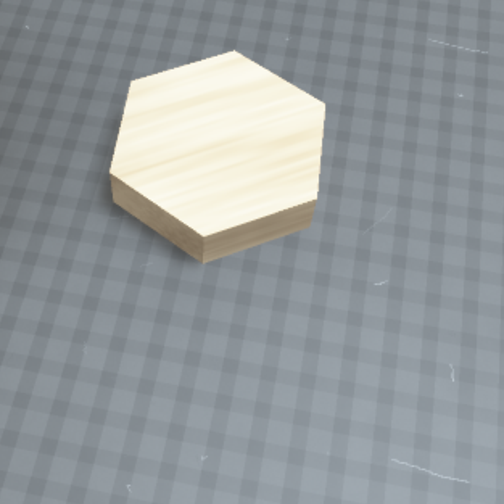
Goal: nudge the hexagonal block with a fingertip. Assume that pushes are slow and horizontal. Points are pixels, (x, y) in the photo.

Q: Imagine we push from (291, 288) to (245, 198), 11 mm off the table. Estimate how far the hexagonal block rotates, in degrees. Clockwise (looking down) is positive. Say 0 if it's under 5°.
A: 0
